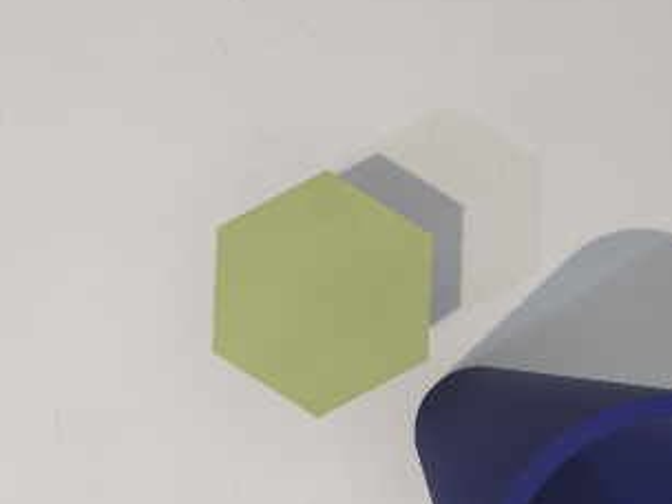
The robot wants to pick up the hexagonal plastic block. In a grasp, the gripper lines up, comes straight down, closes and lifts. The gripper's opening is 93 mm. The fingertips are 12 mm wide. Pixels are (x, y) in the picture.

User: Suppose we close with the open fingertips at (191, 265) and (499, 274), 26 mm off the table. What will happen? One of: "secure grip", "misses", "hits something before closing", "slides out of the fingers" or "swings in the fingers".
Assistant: secure grip
